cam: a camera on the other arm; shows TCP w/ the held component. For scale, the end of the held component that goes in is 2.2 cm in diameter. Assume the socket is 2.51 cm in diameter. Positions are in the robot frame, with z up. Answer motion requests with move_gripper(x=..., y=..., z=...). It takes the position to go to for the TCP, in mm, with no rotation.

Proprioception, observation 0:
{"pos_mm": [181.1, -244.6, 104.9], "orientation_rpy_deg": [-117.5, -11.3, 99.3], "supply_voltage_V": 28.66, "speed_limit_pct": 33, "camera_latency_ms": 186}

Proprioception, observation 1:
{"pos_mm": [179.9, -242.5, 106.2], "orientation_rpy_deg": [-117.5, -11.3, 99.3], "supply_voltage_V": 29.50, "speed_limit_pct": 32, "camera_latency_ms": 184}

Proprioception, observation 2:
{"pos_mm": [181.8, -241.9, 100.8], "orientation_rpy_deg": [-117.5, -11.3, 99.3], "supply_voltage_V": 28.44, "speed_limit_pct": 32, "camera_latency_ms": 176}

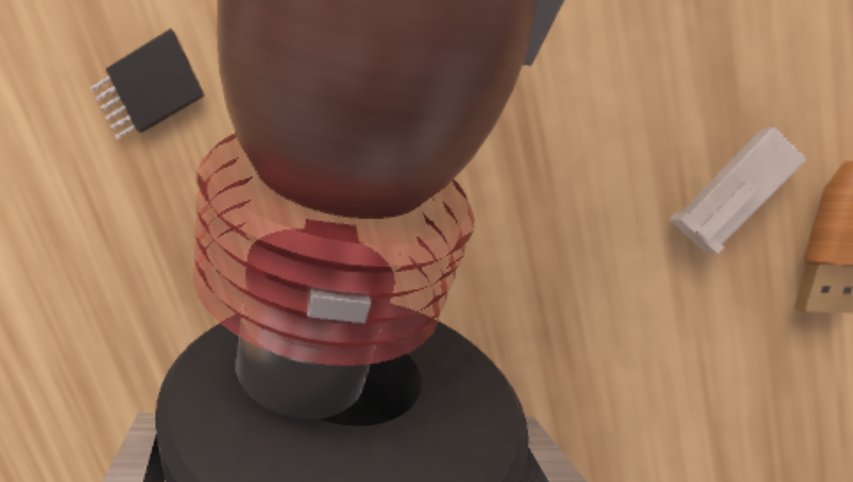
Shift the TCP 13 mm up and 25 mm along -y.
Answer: move_gripper(x=181.8, y=-266.9, z=113.8)
